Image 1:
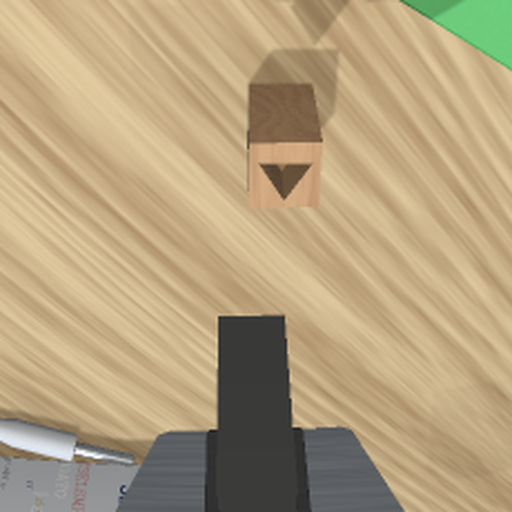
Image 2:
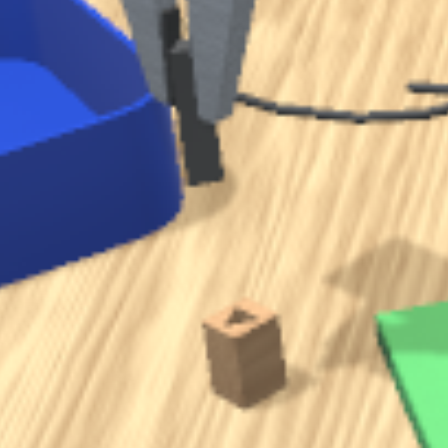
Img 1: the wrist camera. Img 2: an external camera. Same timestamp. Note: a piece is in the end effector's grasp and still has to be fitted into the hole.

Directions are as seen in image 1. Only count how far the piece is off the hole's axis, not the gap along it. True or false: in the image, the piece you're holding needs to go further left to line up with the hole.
False
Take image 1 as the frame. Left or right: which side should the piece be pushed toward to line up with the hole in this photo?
right
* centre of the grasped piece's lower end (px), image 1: (251, 326)
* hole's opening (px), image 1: (285, 176)
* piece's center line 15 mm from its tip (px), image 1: (254, 410)
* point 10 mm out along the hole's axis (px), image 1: (288, 211)
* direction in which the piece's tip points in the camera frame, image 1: [-0.03, -0.47, 0.88]
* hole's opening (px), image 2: (240, 317)
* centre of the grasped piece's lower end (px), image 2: (204, 180)
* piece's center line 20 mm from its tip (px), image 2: (193, 105)
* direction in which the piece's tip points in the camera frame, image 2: [0.11, 0.83, 0.54]
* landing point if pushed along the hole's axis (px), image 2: (222, 308)
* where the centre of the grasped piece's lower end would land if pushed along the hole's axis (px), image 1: (247, 176)
